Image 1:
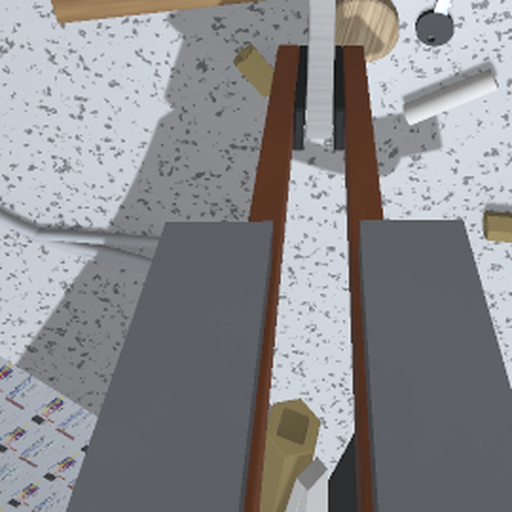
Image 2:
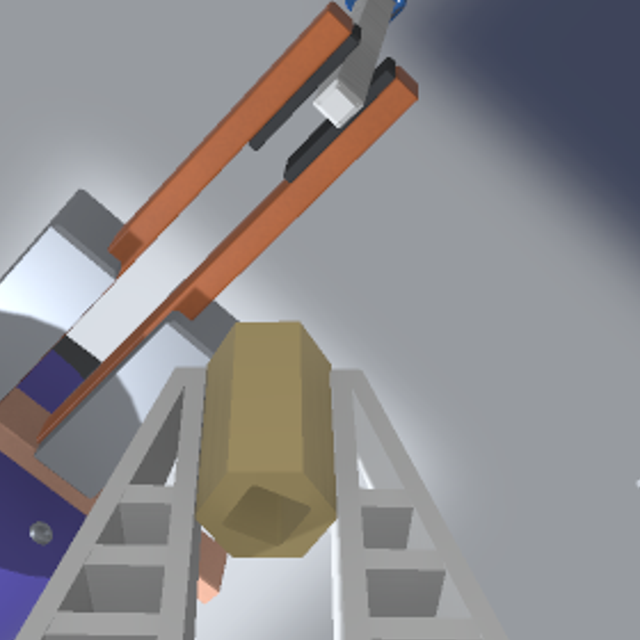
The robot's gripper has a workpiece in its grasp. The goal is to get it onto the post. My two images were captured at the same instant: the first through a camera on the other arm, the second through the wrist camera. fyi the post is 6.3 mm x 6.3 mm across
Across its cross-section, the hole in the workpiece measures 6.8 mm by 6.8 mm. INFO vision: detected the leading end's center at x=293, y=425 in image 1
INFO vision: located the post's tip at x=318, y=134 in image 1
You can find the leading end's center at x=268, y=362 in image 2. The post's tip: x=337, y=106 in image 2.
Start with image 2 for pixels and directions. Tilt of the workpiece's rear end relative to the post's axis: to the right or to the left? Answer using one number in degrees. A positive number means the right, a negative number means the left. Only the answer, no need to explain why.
11.0

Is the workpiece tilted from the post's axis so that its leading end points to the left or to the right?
Left

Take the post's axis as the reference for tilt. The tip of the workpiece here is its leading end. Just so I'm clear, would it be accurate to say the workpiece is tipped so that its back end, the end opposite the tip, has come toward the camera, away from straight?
No

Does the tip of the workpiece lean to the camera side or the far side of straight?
It leans to the camera side, by 2.2°.

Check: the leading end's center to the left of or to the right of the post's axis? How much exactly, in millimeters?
3 mm right

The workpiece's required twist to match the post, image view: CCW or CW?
CW

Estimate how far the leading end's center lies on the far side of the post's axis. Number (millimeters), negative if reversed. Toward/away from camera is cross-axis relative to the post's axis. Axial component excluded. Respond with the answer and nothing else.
4
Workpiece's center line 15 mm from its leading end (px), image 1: x=280, y=483
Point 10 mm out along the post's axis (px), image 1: x=317, y=175
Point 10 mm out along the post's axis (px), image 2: x=329, y=128
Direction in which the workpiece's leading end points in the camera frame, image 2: [0.01, -0.63, 0.78]
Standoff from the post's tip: 69 mm
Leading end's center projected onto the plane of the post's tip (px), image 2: x=344, y=133
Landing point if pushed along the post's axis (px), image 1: x=301, y=140

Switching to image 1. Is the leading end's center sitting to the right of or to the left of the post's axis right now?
Left

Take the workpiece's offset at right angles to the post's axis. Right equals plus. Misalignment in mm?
-4 mm
